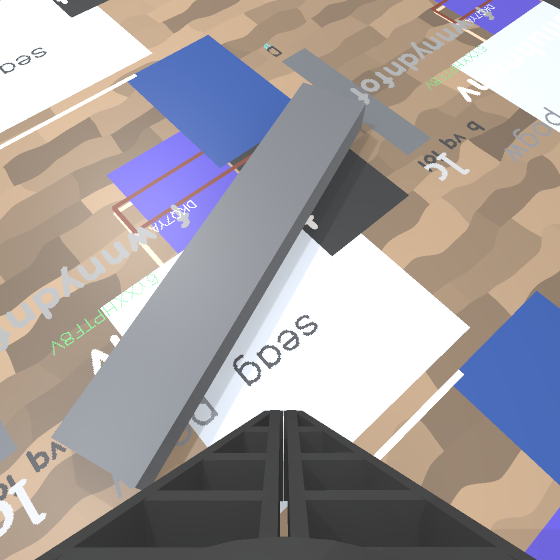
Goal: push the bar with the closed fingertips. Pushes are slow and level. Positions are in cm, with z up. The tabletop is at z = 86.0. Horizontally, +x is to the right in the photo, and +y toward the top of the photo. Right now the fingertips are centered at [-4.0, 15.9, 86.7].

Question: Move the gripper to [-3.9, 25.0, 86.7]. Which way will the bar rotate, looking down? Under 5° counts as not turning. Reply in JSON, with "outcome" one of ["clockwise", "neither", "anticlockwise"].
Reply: {"outcome": "anticlockwise"}

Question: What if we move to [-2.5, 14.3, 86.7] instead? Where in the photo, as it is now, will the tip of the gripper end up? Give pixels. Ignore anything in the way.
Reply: [343, 506]

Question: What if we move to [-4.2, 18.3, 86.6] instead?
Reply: [277, 358]

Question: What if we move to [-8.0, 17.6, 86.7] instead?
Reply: [147, 378]
